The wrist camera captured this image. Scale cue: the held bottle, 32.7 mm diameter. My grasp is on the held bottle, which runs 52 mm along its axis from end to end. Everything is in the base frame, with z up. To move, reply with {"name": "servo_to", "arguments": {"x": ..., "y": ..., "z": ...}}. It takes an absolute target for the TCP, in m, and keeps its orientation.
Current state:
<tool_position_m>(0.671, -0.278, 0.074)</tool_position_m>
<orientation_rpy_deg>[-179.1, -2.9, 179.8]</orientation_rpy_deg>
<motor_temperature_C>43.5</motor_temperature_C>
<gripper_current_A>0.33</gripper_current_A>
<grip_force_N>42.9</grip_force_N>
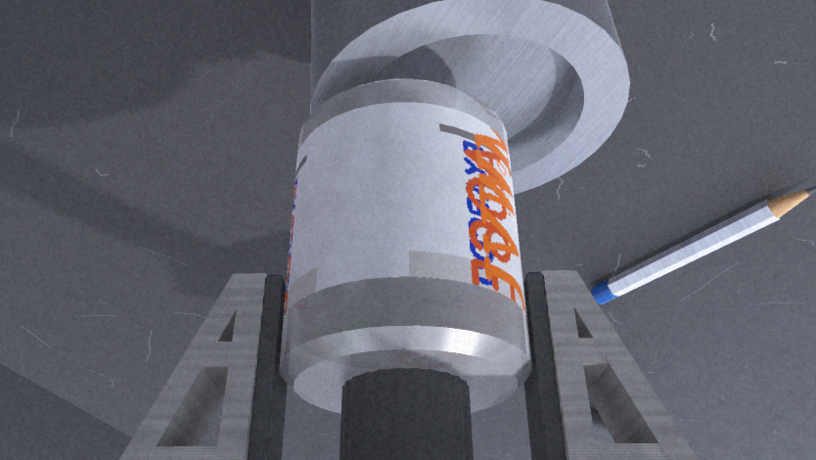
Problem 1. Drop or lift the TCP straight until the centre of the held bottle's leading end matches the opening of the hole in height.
{"name": "servo_to", "arguments": {"x": 0.671, "y": -0.278, "z": 0.071}}
